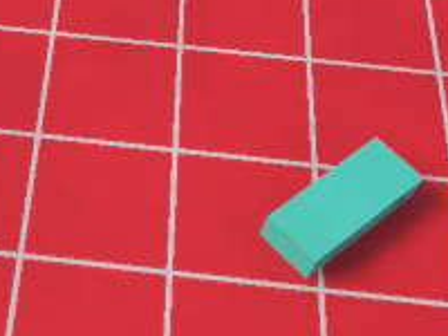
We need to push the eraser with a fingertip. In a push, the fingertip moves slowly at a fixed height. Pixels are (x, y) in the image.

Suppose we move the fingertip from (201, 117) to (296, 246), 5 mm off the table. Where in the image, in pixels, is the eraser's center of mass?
(342, 206)

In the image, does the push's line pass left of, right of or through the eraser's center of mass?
Left of it

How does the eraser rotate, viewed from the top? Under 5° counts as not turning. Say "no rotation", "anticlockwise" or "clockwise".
anticlockwise
